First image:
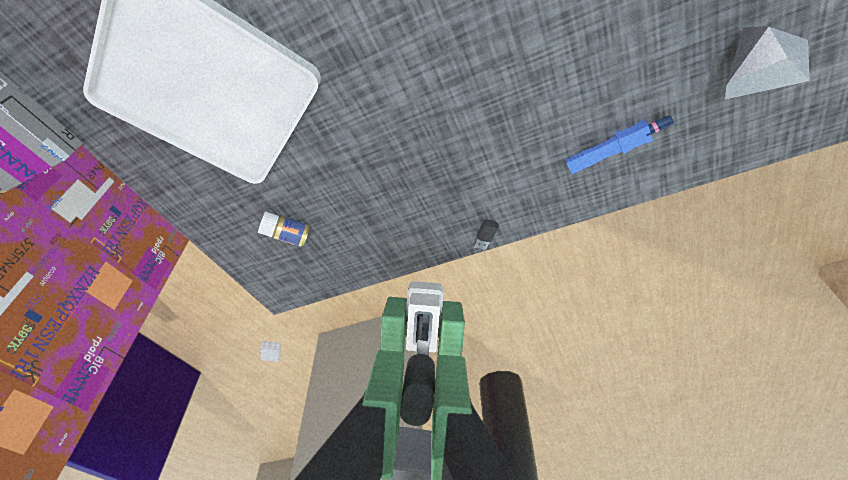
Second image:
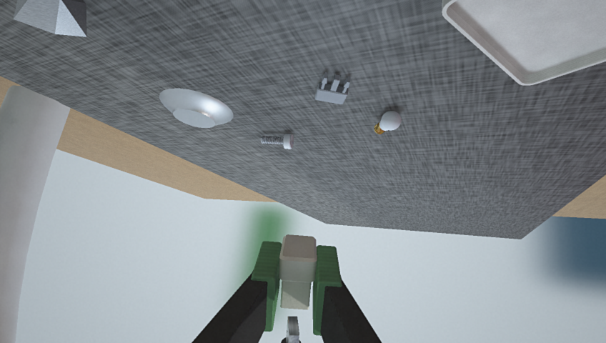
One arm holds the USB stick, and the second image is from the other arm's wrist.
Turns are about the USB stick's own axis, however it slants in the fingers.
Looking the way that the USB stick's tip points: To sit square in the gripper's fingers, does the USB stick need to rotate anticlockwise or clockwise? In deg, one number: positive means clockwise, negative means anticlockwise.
-7
